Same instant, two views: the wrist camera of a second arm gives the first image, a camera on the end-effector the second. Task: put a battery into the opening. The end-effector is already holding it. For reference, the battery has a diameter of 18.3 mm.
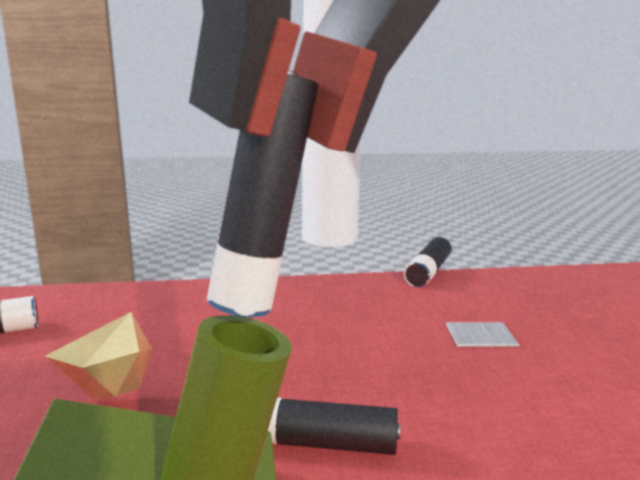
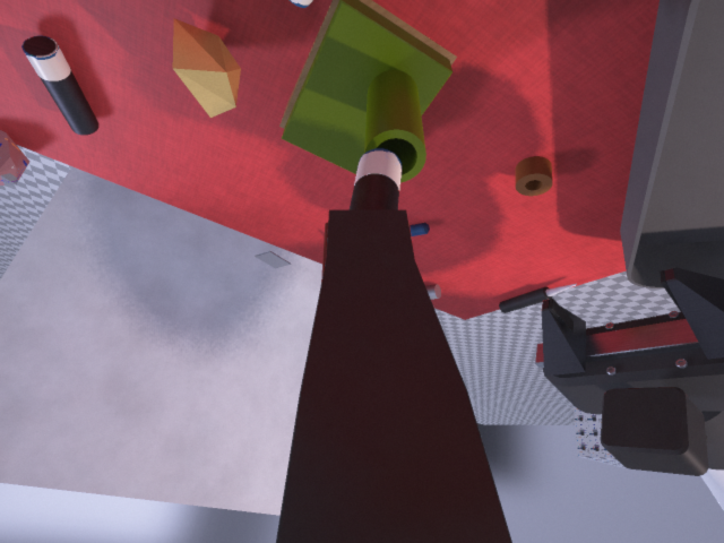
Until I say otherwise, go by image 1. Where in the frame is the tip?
(238, 305)
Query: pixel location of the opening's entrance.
(245, 336)
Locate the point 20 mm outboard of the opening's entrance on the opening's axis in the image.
(263, 271)
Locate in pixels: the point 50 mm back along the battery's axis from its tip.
(274, 131)
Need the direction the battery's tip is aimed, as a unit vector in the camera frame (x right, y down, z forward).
[-0.22, 0.96, 0.19]
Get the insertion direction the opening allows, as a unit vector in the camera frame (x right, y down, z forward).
[-0.27, 0.93, 0.25]
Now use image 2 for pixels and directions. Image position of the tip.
(380, 167)
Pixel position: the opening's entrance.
(395, 158)
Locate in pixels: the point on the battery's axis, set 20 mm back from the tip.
(375, 197)
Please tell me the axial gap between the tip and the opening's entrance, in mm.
6 mm
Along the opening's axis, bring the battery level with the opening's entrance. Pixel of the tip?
(380, 158)
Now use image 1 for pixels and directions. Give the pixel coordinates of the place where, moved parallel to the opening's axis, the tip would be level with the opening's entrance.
(233, 325)
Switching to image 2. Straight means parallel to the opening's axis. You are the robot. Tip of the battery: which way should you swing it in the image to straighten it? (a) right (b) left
b
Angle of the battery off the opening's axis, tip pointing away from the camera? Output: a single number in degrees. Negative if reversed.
0
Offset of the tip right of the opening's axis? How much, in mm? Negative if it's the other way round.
-6
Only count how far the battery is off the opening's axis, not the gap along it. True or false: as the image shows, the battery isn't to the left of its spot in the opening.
False
